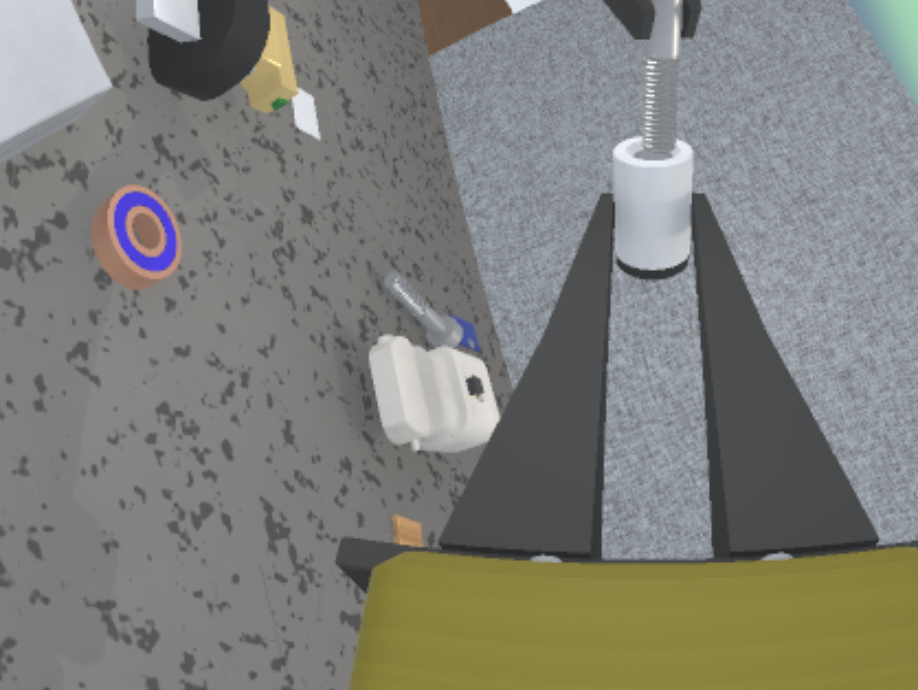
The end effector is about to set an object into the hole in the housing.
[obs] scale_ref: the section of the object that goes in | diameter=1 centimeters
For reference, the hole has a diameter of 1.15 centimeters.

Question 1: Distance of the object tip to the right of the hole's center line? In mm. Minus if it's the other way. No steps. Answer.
1.6
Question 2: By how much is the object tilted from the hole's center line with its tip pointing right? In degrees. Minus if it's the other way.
-1
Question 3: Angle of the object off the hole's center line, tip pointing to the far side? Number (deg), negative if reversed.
-2
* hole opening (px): [653, 149]
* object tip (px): [658, 146]
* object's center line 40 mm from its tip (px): [664, 7]
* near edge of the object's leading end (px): [658, 152]
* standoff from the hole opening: 0.3 mm
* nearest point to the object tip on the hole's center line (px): [653, 148]
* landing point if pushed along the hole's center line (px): [658, 148]
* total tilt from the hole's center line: 2°
